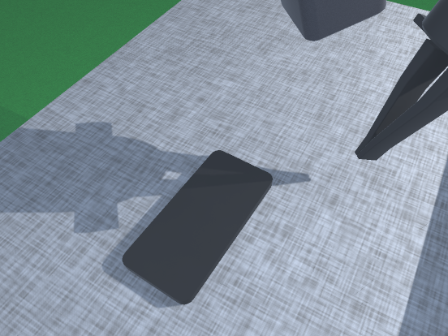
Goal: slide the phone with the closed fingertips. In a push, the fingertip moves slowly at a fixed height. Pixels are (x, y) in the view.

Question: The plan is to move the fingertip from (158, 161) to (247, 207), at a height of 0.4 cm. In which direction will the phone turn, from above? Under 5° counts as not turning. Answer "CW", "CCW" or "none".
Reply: CW
